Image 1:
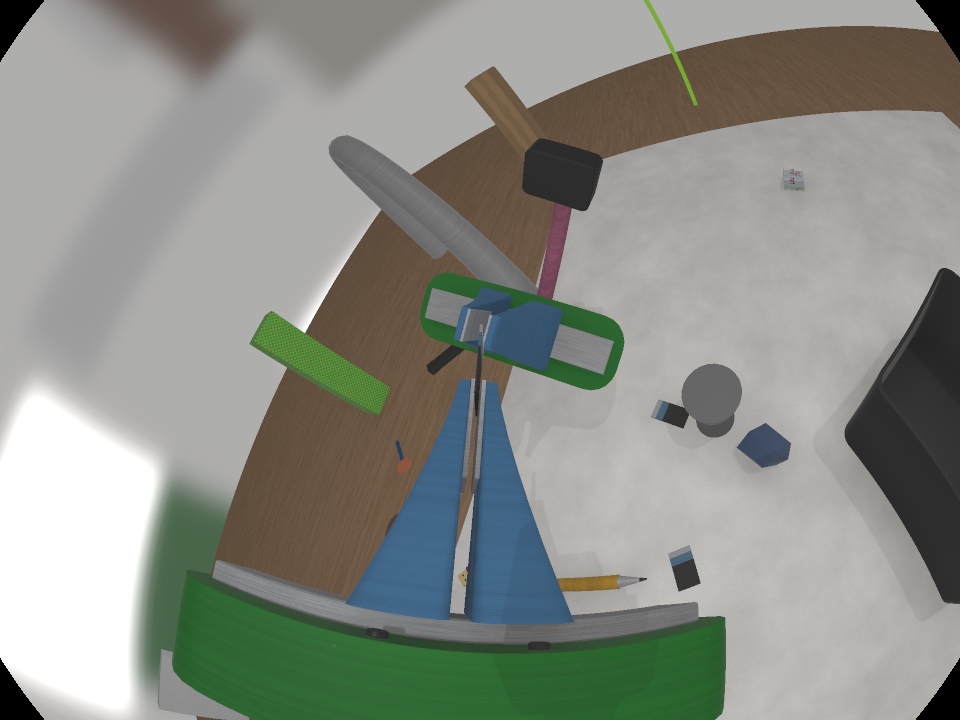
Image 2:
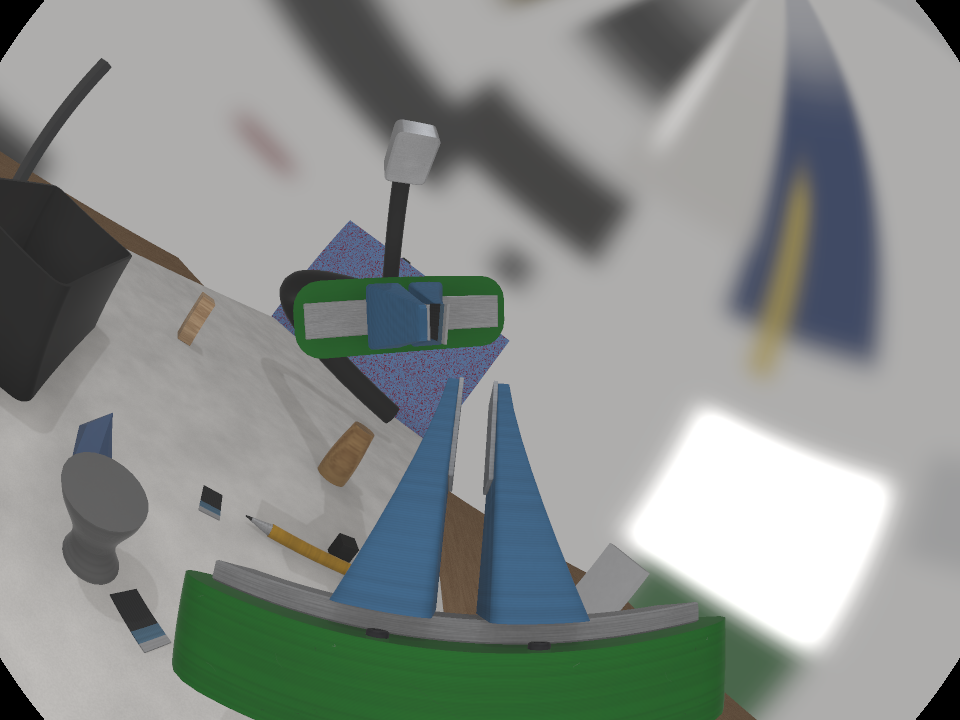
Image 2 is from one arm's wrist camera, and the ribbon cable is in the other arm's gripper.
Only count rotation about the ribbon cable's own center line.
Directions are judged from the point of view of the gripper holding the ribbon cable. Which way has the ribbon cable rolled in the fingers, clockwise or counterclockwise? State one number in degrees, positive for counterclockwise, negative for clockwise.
+6
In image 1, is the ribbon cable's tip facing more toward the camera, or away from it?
Away
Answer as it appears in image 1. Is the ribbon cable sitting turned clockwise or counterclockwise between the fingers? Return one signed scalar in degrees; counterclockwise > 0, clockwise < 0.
+6
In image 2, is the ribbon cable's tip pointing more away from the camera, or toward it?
Toward
